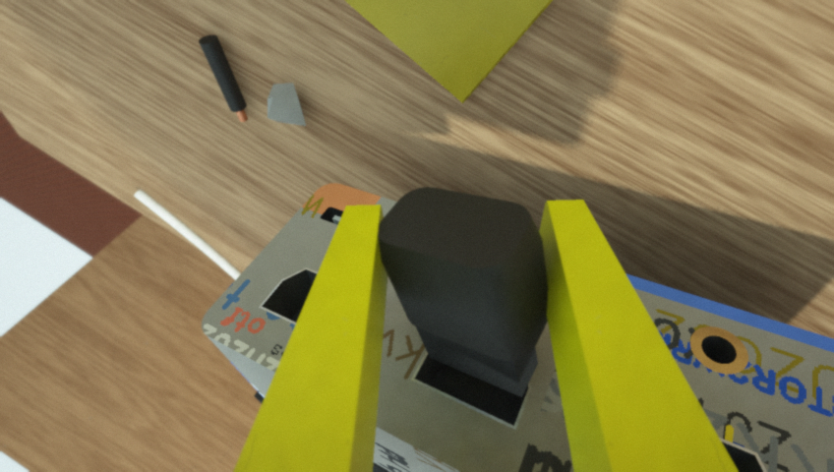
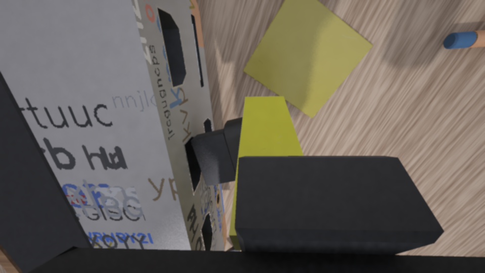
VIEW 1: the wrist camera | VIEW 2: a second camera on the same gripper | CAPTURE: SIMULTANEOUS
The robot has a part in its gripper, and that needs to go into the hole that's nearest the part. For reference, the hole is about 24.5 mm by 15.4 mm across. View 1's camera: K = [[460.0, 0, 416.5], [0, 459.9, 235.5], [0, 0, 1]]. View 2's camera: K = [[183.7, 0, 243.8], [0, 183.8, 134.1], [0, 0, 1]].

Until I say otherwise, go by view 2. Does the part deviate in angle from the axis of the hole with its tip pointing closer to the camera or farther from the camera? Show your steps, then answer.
If it were straight, the part would be seen about 72° from end-on
It's seen about 68° from end-on
Its rear end leans 72 - 68 = 4° closer to the camera, so its tip points farther from the camera
So: farther
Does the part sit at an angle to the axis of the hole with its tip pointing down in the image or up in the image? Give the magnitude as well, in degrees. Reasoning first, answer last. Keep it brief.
Tip at [203, 157]
10 mm back along its center line: [222, 153]
If it were straight, that would be at [222, 157]
The difference has a component of 3.6 px up in the image
At about 2.03 px/mm, that's 3.6 / 2.03 = 1.8 mm
Its rear end leans asin(1.8 / 10) = 10° that way, so its tip points down in the image
So: down, 10 deg
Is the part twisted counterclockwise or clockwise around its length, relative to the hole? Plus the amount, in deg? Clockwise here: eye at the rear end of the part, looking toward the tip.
clockwise, 4 deg
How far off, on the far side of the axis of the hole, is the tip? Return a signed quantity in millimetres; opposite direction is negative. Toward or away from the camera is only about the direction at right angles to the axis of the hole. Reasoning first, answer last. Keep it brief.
View 2: tip at [203, 157], hole at [194, 161]
View 1: tip at [487, 350], hole at [475, 372]
Let g be the gap along the axis, d the offset away from view 2's camera, and s the offset downward in view 2
s ≈ -1.7 mm
In view 2 it looks 3.9 mm out along the axis: 0.94 g + 0.34 d = 3.9
In view 1 it looks 2.8 mm across the axis (right is positive): 0.8 d + 0.59 s = 2.8
Solving: g = 2.4 mm, d = 4.8 mm
So: 4.8
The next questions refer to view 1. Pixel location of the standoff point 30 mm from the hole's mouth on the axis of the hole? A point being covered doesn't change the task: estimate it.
[474, 303]
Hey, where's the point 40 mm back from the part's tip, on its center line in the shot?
[451, 229]
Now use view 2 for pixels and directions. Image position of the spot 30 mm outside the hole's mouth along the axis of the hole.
[258, 160]
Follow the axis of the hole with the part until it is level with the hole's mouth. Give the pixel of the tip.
[198, 157]
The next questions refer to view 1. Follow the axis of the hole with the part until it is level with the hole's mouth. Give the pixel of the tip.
[487, 355]
